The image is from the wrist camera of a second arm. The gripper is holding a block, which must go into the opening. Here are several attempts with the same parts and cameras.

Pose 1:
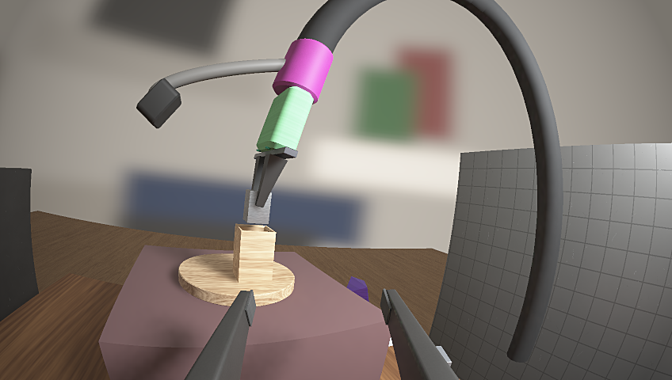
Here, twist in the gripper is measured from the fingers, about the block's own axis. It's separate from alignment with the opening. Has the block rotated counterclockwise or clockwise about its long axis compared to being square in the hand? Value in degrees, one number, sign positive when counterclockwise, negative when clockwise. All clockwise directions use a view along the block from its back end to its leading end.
0.0
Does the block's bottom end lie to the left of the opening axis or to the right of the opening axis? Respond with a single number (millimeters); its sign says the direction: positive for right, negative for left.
0.0
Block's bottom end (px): [255, 221]

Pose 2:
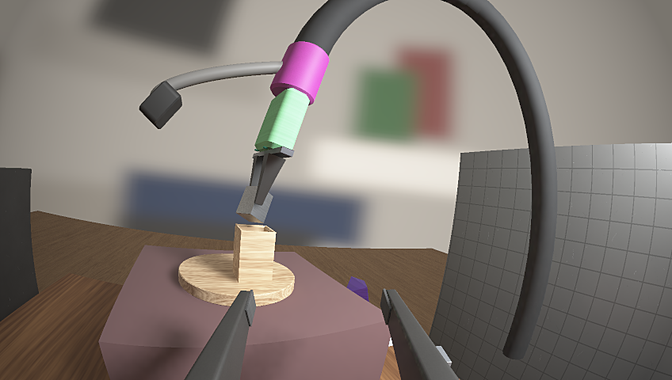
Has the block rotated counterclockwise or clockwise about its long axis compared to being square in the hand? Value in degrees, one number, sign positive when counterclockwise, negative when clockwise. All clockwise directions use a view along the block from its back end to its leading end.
26.9
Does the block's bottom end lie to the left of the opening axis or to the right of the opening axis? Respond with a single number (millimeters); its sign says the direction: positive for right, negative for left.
-5.9
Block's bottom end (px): [249, 218]

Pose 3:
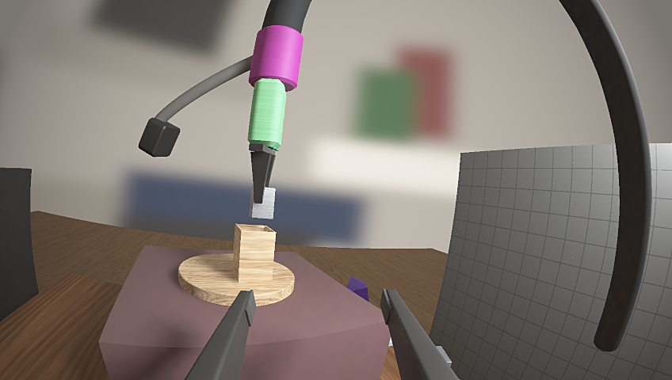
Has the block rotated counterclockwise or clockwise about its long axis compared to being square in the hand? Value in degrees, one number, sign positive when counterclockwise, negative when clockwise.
18.0
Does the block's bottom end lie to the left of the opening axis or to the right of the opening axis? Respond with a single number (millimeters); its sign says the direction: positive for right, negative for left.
4.9
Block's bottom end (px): [260, 217]

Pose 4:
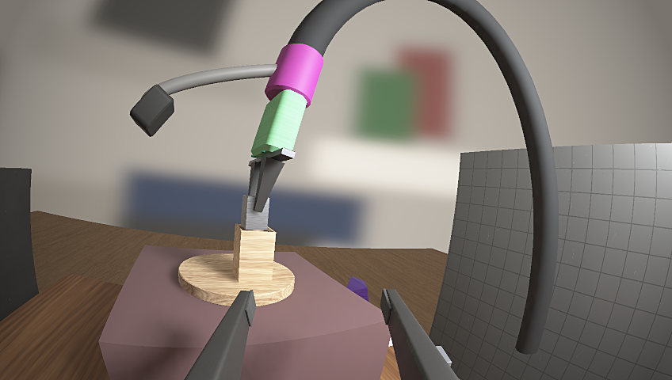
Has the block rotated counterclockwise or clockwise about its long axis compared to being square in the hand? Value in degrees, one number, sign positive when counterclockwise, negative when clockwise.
0.0
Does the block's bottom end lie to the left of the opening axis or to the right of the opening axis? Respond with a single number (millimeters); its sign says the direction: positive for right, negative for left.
-1.2
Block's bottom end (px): [253, 227]

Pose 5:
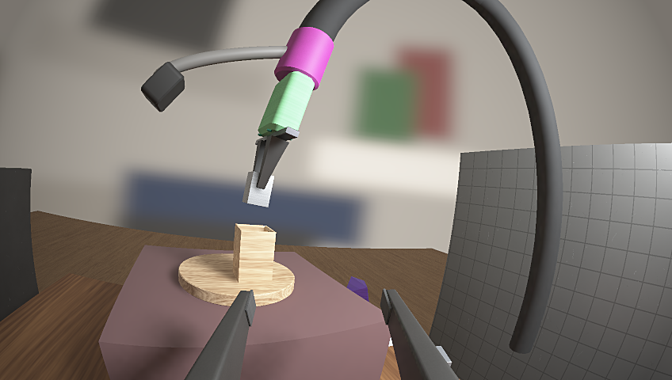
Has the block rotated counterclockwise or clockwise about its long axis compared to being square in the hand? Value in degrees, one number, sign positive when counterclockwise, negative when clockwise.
1.8
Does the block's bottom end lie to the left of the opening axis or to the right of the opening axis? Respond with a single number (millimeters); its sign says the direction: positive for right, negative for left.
-2.2
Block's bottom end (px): [254, 204]

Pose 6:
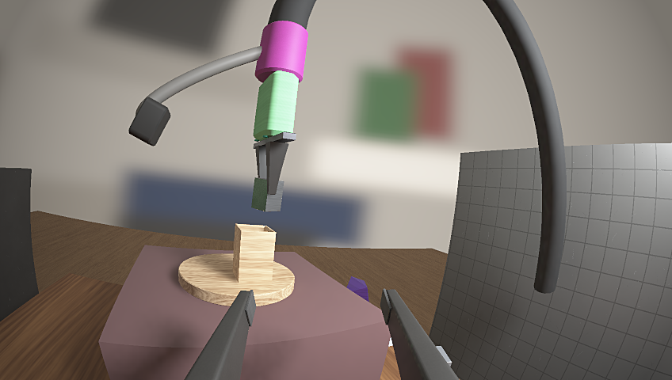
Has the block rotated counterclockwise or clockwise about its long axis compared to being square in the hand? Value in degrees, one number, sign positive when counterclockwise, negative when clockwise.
27.6
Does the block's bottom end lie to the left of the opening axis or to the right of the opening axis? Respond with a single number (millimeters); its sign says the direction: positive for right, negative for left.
9.1
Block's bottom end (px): [265, 209]

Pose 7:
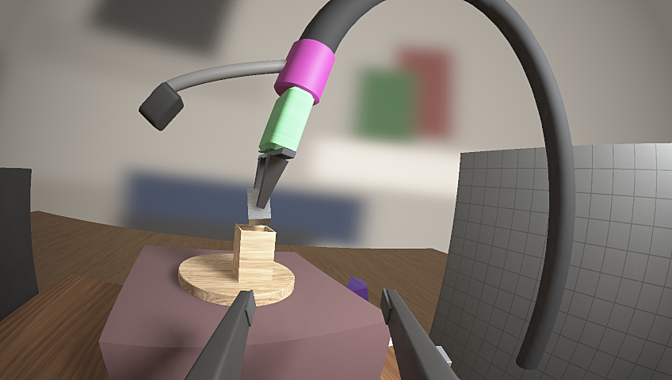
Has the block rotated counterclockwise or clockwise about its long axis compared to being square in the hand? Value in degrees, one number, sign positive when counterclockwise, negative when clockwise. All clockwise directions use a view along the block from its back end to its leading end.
-9.6
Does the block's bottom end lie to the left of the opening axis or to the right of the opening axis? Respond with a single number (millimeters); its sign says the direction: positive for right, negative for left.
4.2
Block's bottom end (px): [259, 222]

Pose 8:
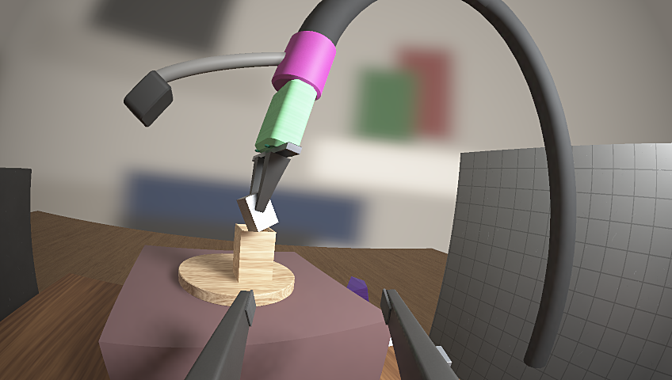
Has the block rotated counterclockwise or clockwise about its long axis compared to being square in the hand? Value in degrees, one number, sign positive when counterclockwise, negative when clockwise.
13.5
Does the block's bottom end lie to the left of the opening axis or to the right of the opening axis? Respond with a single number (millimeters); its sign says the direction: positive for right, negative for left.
7.7
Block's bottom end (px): [263, 227]
